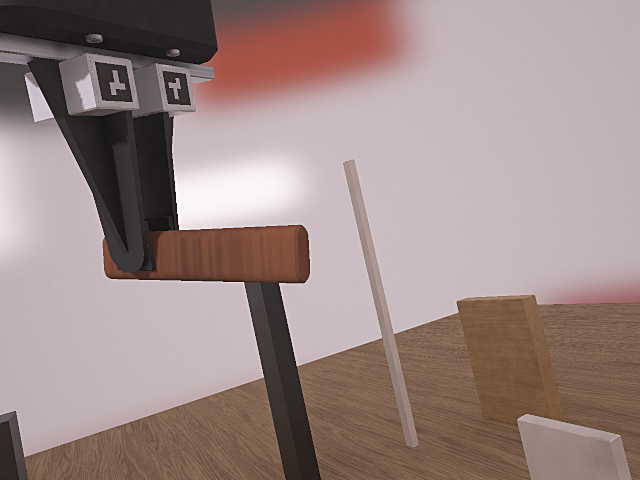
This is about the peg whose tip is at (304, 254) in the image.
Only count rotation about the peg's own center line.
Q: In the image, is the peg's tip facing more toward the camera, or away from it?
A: toward

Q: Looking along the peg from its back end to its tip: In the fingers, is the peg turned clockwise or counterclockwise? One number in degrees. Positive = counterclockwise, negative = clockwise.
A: 9
